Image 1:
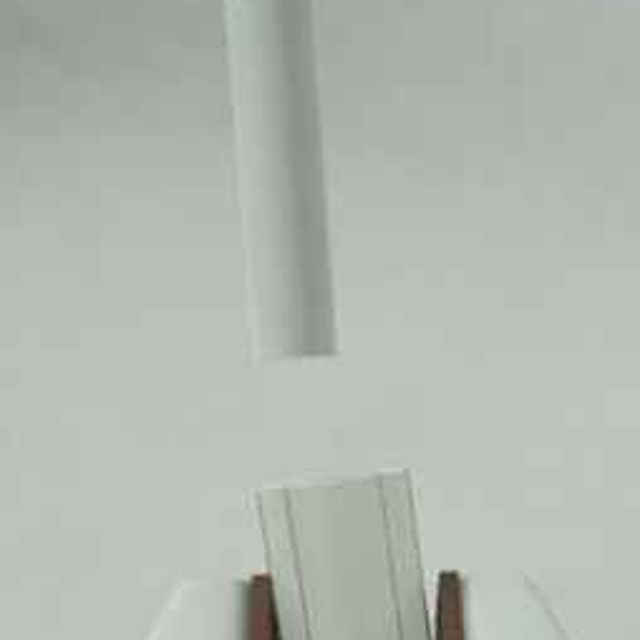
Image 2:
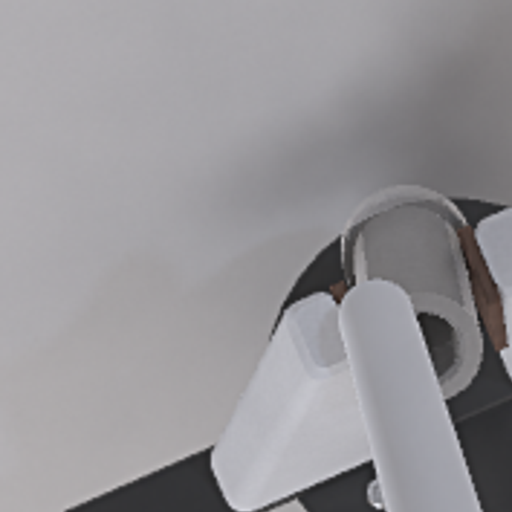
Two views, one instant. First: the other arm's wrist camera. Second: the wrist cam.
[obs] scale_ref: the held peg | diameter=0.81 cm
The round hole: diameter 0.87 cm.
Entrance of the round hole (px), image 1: (331, 478)
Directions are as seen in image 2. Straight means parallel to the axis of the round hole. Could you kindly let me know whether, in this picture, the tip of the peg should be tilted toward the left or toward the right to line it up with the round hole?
The tip should be tilted toward the right.
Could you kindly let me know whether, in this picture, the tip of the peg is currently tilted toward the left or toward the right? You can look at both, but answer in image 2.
The tip is tilted toward the left.
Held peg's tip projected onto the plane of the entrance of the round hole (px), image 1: (313, 475)
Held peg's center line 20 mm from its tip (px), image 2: (403, 408)
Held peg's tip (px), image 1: (296, 358)
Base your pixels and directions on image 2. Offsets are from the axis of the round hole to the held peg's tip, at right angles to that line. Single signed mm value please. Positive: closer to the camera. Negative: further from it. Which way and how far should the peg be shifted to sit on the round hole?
-10.5
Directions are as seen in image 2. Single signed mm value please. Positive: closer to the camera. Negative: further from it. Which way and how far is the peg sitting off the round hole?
10.5
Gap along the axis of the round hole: 11.3 mm
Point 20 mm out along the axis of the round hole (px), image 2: (437, 437)
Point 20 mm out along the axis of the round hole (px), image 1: (298, 247)
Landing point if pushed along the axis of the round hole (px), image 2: (370, 269)
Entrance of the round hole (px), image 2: (423, 350)
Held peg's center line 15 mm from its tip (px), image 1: (284, 193)
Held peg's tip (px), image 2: (375, 315)
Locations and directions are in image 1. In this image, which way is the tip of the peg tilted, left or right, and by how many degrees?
Left, 4 degrees
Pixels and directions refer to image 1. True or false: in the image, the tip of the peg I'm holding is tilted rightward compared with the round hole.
False
